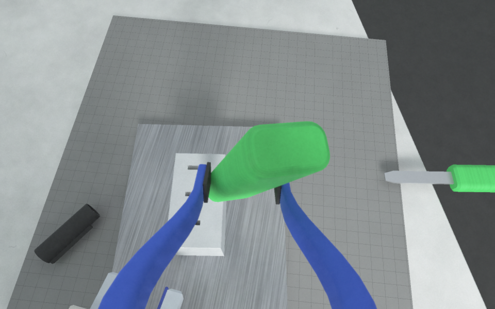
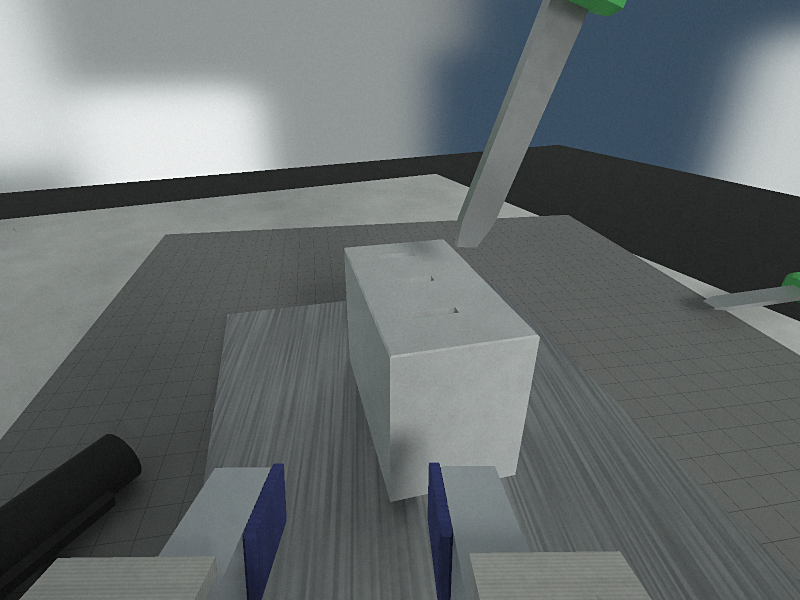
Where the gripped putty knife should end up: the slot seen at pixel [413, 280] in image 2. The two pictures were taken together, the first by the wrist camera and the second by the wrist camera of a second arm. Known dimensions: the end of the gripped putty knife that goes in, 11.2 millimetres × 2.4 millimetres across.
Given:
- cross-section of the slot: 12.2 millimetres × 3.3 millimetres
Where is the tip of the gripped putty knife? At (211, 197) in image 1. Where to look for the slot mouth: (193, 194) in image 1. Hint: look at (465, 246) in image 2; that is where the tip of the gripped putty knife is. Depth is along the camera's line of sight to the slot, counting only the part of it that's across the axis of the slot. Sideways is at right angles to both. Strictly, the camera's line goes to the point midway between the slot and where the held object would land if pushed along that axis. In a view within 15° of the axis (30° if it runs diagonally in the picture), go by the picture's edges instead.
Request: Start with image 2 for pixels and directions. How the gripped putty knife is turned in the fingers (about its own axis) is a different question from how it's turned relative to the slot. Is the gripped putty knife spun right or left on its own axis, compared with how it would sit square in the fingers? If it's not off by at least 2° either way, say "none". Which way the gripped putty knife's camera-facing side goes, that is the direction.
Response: right
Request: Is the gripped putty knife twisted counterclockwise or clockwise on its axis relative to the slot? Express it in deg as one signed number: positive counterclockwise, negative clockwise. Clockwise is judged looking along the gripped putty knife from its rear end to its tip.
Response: +12
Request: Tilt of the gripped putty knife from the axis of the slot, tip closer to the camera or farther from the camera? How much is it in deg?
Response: 4° farther
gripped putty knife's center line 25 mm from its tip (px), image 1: (217, 193)
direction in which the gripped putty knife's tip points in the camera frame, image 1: [-0.26, 0.23, 0.94]
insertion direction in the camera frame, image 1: [-0.02, 0.40, 0.92]
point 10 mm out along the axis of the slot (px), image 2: (414, 249)
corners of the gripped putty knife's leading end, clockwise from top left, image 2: (454, 244), (474, 245), (476, 247), (457, 246)
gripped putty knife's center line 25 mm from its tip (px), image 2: (500, 162)
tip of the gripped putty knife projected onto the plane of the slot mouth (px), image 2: (462, 283)
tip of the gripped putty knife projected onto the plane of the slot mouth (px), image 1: (212, 202)
